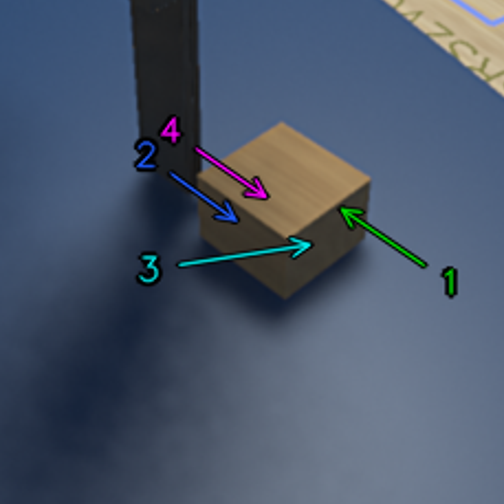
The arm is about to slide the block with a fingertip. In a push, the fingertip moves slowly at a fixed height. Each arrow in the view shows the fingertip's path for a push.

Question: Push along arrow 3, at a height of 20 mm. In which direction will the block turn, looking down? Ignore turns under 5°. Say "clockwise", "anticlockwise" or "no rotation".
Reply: anticlockwise

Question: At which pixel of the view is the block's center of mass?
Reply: [283, 207]

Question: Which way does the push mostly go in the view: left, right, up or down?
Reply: right

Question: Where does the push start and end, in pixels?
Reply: From [179, 264] to [309, 244]
